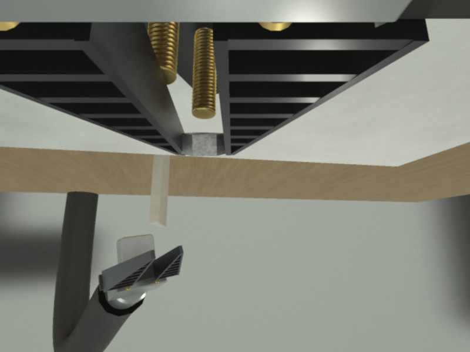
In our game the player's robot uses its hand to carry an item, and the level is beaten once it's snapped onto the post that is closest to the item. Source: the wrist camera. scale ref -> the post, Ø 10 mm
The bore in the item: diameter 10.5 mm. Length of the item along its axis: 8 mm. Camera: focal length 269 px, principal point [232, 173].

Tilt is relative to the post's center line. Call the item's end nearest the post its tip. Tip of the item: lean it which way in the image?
Right
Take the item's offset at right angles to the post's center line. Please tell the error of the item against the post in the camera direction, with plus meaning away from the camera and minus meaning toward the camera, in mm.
+3 mm
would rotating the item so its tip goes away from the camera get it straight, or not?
yes
